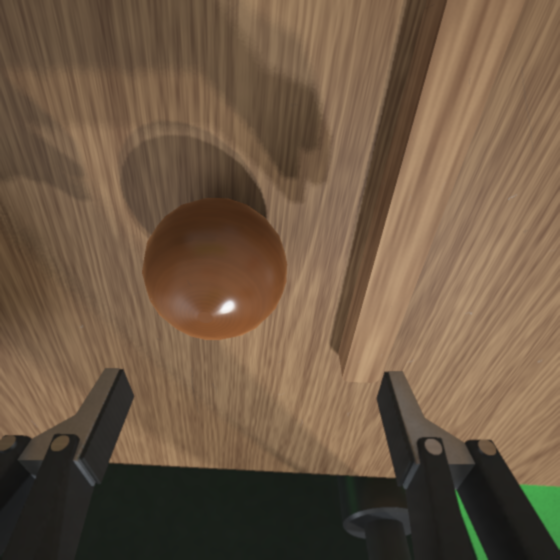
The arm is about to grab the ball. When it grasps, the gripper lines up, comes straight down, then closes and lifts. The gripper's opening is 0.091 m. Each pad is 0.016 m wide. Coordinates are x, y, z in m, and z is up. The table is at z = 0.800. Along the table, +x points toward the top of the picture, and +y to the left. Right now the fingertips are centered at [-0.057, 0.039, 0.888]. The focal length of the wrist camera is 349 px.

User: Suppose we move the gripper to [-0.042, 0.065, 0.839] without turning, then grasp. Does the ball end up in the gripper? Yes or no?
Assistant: Yes

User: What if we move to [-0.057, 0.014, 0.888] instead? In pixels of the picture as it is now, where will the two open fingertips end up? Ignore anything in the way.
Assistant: [196, 382] and [446, 385]

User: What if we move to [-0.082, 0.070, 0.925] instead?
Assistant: [12, 525] and [294, 527]

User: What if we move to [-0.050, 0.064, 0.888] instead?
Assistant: [52, 368] and [312, 371]
